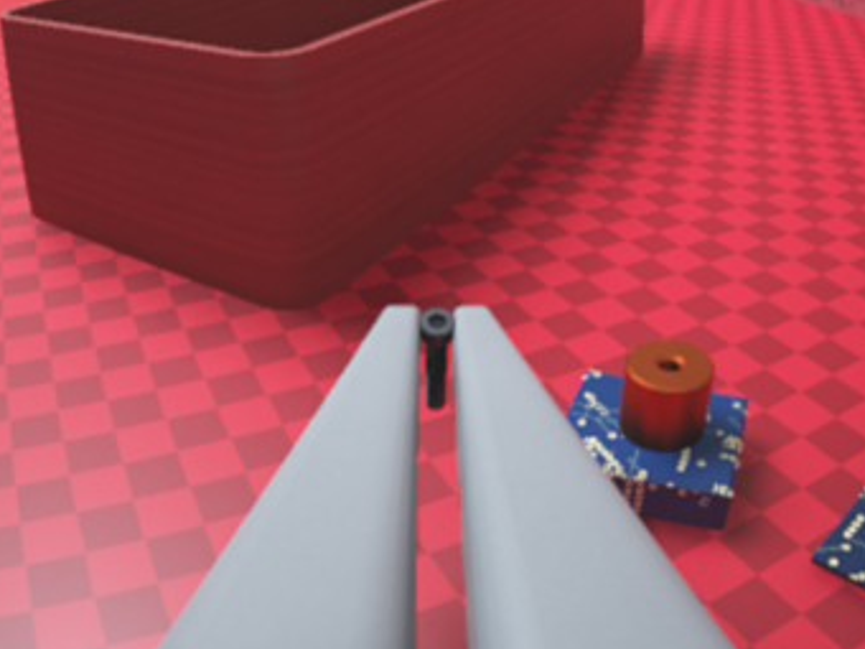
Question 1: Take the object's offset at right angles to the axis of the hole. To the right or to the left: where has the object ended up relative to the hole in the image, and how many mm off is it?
To the left, 34.3 mm
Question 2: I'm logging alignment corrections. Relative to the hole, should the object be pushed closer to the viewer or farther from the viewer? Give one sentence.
It should be pushed farther from the viewer.
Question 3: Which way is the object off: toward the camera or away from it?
Toward the camera, 16.7 mm.
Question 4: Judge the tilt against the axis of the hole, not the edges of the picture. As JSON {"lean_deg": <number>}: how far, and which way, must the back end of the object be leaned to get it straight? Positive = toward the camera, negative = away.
{"lean_deg": -18.9}
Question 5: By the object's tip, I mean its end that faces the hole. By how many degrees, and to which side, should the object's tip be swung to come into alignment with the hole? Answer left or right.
4.5 degrees, right
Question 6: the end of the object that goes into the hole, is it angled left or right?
left
